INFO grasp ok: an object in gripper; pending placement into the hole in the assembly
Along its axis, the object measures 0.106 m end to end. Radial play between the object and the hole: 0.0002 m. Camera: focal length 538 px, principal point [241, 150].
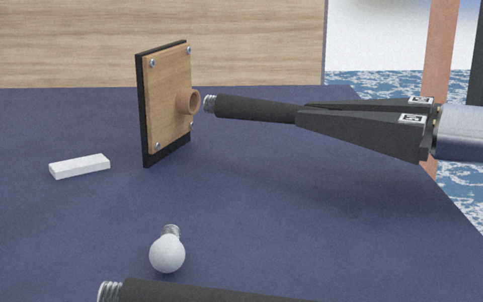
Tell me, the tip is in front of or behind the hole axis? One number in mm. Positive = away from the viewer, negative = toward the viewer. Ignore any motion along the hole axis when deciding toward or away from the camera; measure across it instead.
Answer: 0.0
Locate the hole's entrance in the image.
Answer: [194, 102]
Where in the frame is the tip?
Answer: [206, 103]
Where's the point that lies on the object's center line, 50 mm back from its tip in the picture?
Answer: [261, 110]
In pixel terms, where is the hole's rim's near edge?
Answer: [190, 101]
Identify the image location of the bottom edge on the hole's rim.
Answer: [193, 111]
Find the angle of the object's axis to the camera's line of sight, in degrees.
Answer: 64°
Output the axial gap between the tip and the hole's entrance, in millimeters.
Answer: 11.8 mm
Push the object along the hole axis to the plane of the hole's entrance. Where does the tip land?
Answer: [194, 102]
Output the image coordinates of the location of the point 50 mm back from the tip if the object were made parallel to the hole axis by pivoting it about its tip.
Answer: [261, 110]
